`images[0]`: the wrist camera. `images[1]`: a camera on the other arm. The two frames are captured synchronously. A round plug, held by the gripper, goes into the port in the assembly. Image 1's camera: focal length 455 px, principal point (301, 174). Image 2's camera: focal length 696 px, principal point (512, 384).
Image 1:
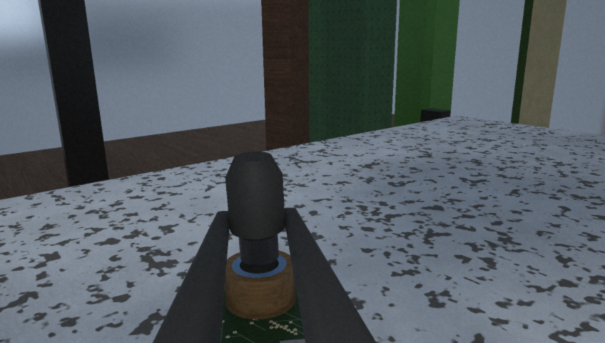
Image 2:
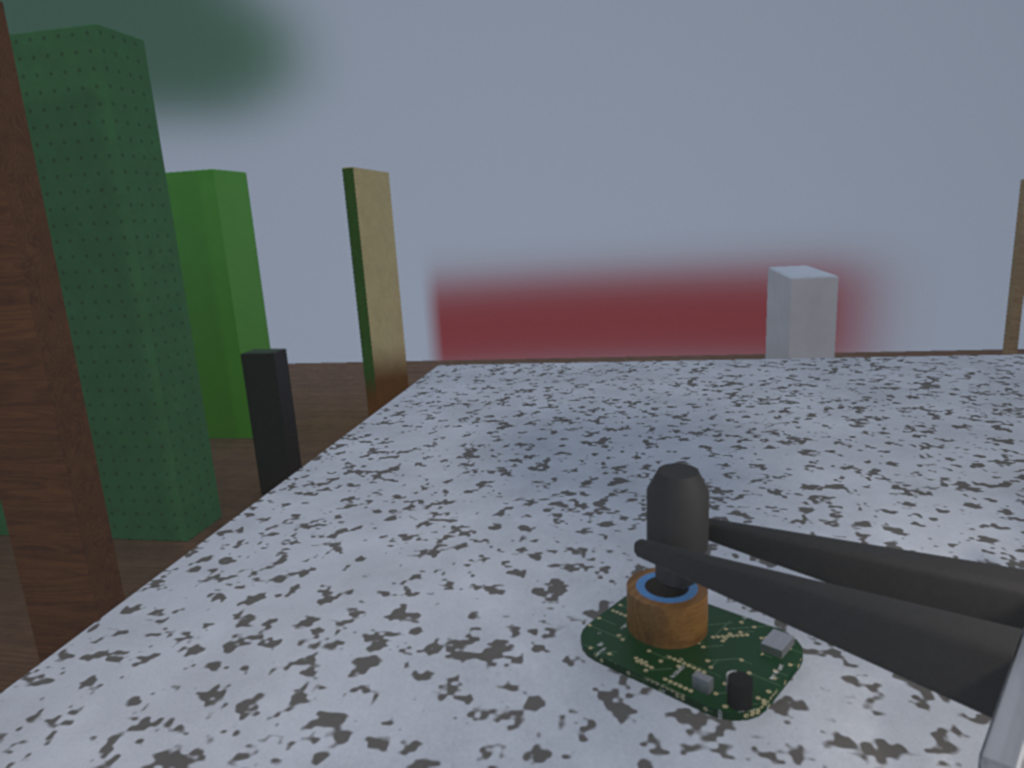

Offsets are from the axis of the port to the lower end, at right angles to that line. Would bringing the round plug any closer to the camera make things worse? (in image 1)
Yes
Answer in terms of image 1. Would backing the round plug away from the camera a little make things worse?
No
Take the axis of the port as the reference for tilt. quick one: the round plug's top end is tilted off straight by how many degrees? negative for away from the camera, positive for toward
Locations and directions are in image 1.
+2°
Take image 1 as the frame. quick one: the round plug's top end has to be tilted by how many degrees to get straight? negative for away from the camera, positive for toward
-2°
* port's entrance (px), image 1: (259, 264)
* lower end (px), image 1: (260, 261)
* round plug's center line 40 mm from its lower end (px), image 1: (252, 158)
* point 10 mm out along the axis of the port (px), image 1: (258, 240)
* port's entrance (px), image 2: (666, 586)
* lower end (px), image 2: (676, 581)
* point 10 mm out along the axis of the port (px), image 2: (666, 560)
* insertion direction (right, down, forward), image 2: [0.06, 0.97, 0.23]
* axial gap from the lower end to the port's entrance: 3 mm
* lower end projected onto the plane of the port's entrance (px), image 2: (676, 589)
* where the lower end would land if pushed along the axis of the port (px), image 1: (260, 268)
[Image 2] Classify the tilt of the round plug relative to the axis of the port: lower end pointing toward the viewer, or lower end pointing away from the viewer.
away
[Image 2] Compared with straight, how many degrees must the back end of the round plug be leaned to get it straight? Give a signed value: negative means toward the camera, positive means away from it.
+2°
